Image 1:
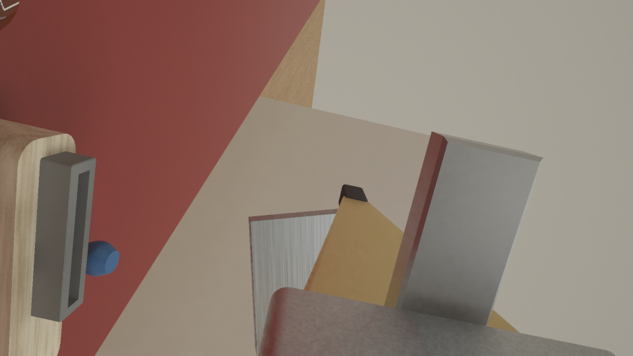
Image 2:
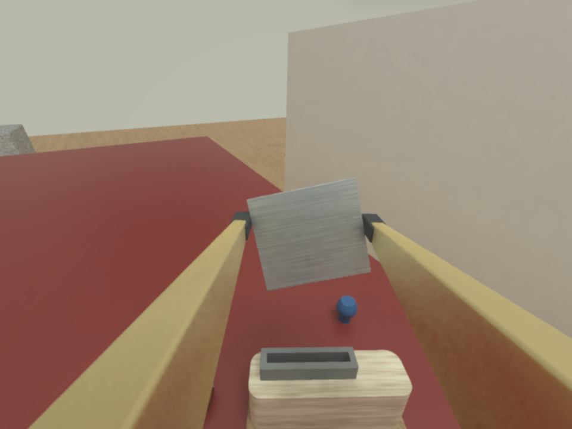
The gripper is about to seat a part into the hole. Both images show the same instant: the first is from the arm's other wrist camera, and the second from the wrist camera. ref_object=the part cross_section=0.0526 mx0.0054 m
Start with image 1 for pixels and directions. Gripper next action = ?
Swing the part's rear end 19° down in the image and 10° towards the camera, pivoting on its leading end. Shift the part 3 mm up in the image and 6 mm away from the camera. Then slide it straight in.
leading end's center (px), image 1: (252, 287)
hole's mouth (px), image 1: (78, 240)
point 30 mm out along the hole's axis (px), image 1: (156, 257)
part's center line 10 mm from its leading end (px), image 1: (279, 284)
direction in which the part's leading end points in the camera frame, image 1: [-0.97, 0.07, -0.24]
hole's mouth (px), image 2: (308, 357)
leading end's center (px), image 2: (318, 279)
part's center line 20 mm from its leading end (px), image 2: (310, 242)
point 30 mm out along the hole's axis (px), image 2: (311, 323)
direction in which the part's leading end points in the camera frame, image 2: [0.20, 0.97, 0.14]
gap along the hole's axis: 68 mm
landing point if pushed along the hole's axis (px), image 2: (309, 366)
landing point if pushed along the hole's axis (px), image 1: (68, 247)
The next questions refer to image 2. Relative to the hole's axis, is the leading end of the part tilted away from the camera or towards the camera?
towards
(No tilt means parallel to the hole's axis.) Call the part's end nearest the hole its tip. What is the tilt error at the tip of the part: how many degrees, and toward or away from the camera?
15° toward the camera
